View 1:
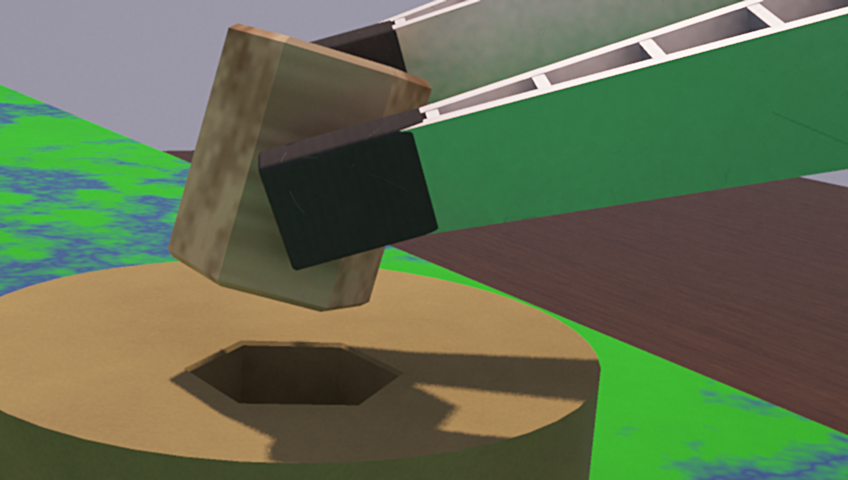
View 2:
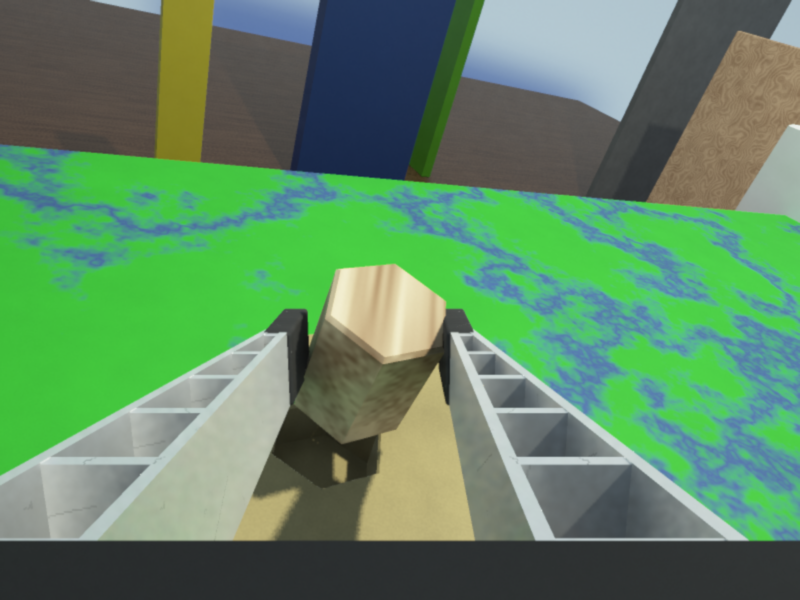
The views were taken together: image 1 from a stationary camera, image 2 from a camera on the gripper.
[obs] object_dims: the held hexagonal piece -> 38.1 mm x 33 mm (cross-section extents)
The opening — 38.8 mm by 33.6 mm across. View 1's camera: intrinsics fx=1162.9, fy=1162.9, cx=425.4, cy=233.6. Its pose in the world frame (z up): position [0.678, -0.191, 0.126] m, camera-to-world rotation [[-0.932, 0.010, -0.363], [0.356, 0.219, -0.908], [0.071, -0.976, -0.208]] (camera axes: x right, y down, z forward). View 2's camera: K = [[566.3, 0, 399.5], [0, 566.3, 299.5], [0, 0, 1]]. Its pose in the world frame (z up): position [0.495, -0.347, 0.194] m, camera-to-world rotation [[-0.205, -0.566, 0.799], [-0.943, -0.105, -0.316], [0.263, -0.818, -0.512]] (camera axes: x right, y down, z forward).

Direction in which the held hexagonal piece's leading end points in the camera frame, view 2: [-0.32, 0.66, 0.68]
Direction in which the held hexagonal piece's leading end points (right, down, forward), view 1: [-0.28, 0.95, 0.10]
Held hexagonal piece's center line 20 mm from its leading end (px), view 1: (298, 177)
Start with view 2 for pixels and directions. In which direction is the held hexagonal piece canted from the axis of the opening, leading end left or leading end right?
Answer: Left
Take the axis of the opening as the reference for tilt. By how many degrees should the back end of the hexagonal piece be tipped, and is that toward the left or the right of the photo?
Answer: 5°, toward the left.
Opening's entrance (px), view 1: (295, 370)
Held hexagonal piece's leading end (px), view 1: (268, 282)
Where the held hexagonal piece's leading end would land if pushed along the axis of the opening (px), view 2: (338, 428)
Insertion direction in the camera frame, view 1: [-0.07, 0.98, 0.21]
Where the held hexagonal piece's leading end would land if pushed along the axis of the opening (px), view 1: (264, 364)
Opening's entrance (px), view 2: (328, 439)
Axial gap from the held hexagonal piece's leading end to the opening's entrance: 16 mm
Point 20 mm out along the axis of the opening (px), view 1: (300, 265)
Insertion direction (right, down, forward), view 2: [-0.26, 0.82, 0.51]
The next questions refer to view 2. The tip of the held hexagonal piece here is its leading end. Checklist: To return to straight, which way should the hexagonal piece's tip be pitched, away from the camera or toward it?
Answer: The tip should be pitched 13° toward the camera.
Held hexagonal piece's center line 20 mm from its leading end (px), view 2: (366, 357)
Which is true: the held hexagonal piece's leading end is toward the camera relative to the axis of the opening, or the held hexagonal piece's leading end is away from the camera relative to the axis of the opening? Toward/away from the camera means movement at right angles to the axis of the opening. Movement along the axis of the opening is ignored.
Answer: Away
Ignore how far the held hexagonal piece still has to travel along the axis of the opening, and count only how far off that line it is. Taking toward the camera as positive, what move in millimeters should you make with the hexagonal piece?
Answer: 6 mm
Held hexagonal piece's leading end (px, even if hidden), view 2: (349, 394)
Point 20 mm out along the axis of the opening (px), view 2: (341, 394)
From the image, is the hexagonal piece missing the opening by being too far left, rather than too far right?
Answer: No
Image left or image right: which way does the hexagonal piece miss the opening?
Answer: Image right
